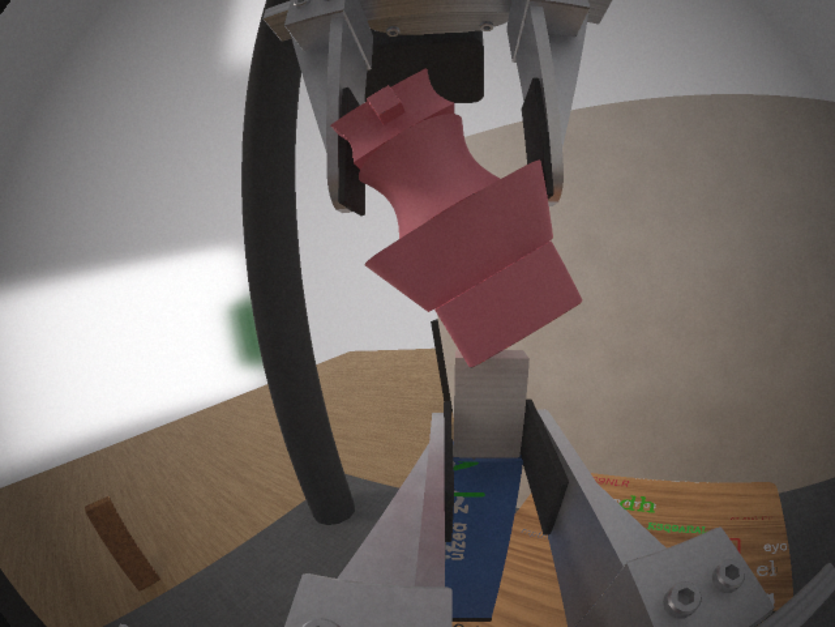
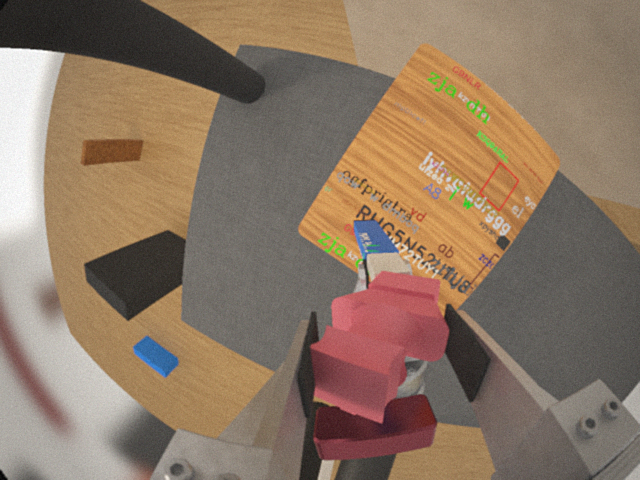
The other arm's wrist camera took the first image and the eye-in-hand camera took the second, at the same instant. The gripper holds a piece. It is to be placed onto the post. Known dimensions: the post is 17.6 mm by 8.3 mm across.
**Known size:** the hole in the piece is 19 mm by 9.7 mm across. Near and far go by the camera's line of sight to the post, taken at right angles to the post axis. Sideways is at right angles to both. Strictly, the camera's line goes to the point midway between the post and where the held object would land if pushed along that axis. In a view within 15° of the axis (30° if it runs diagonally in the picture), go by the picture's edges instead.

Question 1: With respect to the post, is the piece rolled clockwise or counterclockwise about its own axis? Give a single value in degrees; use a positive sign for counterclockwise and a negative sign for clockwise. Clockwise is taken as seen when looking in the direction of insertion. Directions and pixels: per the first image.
1
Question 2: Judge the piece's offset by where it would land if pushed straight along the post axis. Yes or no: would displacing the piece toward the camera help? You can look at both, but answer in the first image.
No
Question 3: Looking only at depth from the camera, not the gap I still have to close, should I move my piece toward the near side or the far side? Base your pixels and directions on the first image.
Toward the far side.
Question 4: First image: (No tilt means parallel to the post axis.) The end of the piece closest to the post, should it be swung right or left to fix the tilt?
It should be swung left.
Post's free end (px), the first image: (491, 354)
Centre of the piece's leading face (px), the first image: (520, 327)
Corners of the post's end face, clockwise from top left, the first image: (455, 349), (523, 350), (529, 358), (455, 358)
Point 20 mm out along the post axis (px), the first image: (493, 271)
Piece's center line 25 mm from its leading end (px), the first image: (465, 233)
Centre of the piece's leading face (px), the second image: (408, 293)
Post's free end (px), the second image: (392, 280)
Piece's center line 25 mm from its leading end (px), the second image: (390, 322)
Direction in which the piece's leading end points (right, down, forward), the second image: [0.53, -0.27, 0.80]
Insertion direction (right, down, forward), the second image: [0.01, -0.28, 0.96]
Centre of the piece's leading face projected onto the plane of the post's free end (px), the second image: (404, 286)
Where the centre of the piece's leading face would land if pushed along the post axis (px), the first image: (518, 357)
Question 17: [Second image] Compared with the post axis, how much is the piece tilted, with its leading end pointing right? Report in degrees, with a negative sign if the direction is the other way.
27
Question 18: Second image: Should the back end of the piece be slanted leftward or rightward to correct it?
It should be slanted rightward.
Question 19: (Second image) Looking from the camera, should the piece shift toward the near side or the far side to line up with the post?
Near side
